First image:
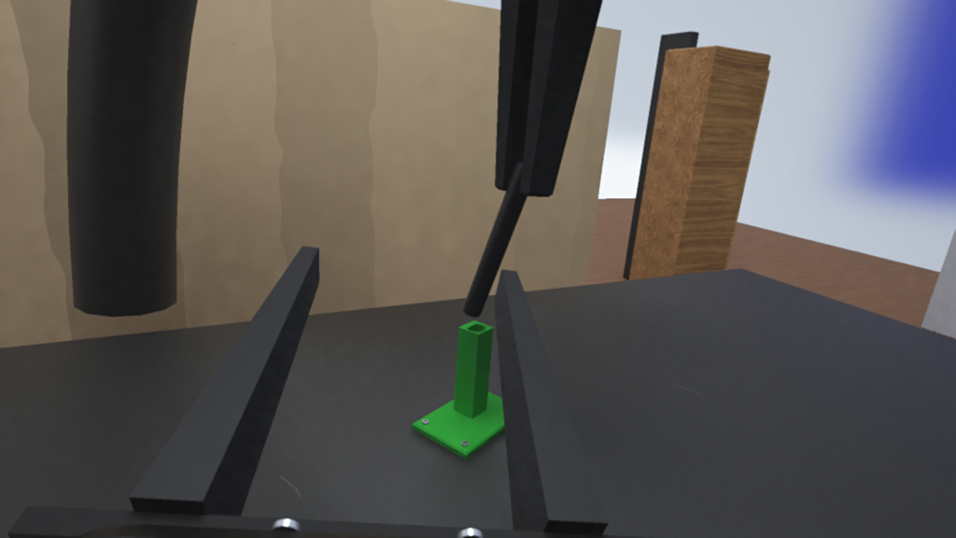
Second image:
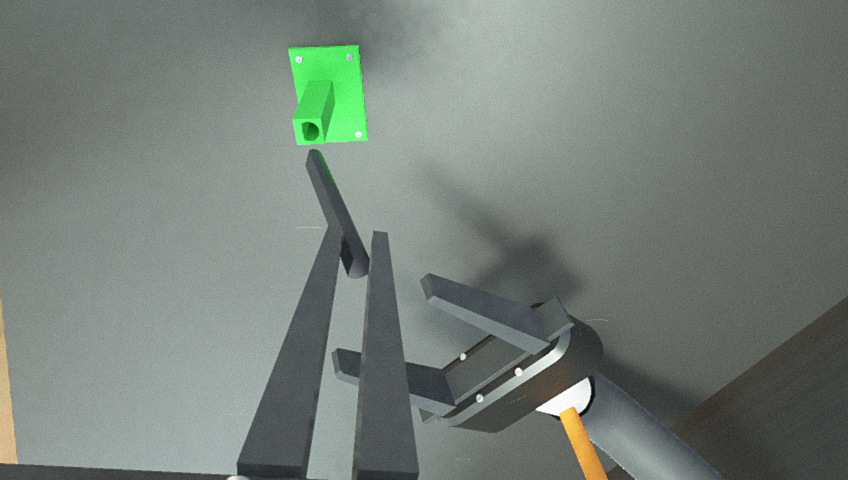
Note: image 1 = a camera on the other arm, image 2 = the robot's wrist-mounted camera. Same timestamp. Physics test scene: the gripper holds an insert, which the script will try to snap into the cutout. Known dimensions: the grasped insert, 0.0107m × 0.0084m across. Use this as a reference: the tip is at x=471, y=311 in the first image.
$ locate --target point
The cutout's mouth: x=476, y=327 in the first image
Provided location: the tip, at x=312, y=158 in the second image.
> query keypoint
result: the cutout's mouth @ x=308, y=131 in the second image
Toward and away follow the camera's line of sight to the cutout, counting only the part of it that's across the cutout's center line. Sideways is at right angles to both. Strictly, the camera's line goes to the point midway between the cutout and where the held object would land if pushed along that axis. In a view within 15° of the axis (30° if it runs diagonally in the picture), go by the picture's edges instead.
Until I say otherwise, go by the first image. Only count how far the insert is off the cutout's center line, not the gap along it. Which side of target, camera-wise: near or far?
Near.
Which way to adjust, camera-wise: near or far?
Far.
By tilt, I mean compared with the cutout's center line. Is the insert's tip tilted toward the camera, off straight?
No.
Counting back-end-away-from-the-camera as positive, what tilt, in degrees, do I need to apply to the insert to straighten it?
13 degrees
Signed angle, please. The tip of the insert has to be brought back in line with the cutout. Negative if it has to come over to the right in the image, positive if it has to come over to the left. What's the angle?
-14°
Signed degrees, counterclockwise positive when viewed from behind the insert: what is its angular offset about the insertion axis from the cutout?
-22
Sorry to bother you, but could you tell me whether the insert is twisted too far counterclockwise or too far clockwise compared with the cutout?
Clockwise
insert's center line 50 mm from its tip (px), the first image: x=501, y=234
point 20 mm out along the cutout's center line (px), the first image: x=478, y=294
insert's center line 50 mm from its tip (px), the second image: x=335, y=213
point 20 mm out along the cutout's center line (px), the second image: x=302, y=150
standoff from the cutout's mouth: 1.32 cm
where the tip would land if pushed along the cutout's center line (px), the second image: x=316, y=146
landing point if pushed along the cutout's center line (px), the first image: x=470, y=333
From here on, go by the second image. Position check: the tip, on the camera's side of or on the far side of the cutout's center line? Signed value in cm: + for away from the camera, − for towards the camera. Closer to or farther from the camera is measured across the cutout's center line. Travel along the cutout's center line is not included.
0.68
